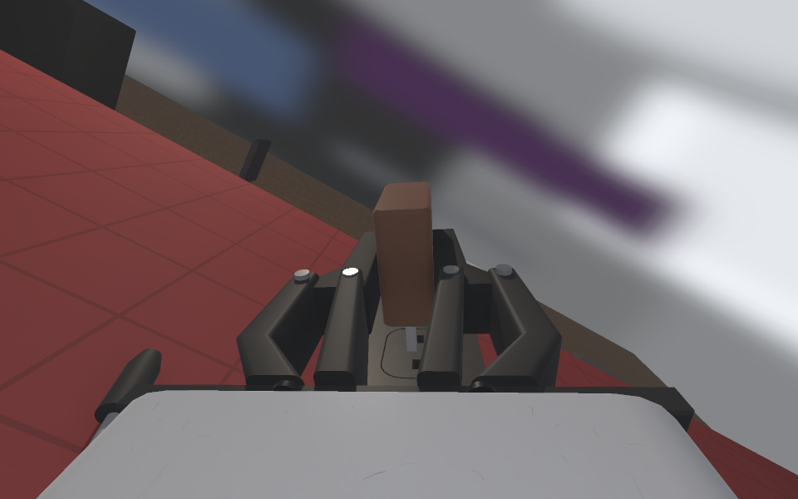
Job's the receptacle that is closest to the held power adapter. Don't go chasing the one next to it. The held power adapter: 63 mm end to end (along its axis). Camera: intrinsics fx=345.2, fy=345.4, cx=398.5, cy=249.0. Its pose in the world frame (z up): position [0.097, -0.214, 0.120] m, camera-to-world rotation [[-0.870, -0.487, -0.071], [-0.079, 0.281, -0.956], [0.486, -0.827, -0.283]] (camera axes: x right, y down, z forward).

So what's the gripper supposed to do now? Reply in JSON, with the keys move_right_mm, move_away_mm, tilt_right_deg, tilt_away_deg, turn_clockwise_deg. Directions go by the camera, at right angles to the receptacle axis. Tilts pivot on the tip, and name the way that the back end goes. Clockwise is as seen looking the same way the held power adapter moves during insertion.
{"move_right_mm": 2.5, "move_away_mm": 9.2, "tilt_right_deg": 3, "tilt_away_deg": 7, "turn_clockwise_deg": 0}
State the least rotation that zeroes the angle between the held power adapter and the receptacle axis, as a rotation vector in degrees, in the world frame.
[6, -2, -3]
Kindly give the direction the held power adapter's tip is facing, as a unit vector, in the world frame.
[-0.53, -0.12, -0.84]
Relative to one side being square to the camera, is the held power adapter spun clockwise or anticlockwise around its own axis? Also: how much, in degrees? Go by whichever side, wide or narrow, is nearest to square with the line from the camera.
4 degrees clockwise
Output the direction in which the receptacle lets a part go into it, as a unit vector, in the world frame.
[-0.50, 0.00, -0.86]
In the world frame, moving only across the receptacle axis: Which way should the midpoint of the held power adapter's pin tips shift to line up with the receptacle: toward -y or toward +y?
-y
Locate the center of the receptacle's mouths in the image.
[418, 350]
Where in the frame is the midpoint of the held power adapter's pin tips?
[413, 331]
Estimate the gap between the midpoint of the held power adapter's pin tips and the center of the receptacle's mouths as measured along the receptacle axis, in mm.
15.8
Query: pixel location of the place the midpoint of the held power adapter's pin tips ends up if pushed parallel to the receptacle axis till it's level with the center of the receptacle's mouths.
[413, 361]
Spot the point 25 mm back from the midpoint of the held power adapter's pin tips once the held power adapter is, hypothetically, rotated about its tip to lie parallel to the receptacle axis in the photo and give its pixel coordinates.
[412, 279]
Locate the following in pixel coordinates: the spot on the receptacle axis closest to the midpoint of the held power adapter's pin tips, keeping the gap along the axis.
[418, 321]
